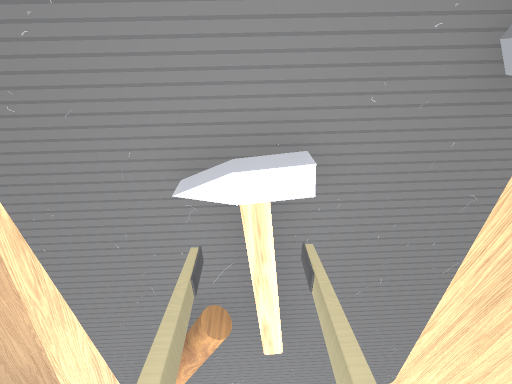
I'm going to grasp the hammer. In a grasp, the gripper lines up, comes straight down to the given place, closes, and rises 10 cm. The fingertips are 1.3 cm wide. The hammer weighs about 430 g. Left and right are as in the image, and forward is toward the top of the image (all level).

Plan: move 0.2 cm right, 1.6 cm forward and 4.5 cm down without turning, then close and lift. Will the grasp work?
No

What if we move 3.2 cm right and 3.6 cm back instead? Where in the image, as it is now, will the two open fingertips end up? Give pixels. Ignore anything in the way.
[255, 290] and [342, 287]

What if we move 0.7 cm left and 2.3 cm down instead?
[197, 230] and [284, 227]

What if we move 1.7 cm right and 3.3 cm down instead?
[232, 220] and [314, 218]

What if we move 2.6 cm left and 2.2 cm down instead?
[170, 231] and [257, 228]

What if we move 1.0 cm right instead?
[218, 253] and [317, 250]

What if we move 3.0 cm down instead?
[209, 223] and [293, 221]

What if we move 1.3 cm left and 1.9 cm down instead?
[188, 233] and [277, 230]

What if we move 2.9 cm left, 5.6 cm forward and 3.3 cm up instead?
[91, 205] and [257, 201]
